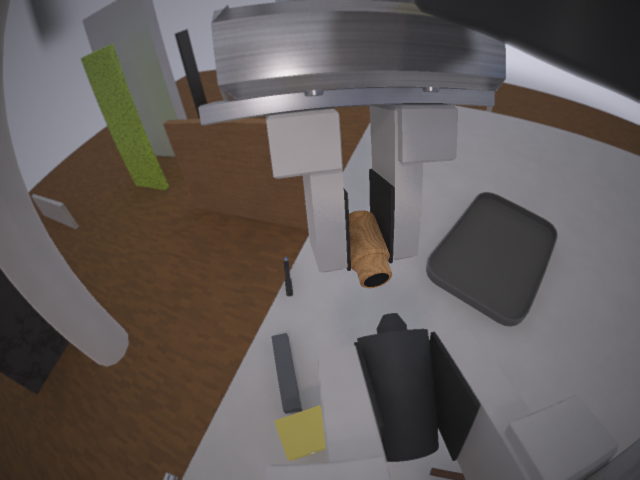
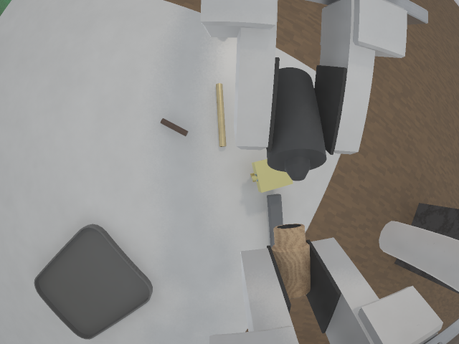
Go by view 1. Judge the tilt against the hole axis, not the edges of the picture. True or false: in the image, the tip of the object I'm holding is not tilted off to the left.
True
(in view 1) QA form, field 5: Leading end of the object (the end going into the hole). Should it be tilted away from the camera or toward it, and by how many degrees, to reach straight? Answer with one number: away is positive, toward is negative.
11°
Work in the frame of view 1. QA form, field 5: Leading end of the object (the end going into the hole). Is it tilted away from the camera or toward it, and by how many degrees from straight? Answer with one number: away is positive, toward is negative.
-11°
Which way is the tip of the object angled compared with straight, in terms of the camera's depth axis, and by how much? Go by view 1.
Toward the camera, 11°
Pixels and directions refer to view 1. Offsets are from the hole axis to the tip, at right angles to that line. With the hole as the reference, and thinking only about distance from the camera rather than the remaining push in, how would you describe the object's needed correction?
Further from the camera
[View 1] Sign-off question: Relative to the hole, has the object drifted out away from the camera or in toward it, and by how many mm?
In toward the camera, 9.3 mm
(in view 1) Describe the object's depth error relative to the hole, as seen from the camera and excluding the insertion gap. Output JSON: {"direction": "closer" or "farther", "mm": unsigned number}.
{"direction": "closer", "mm": 9.3}
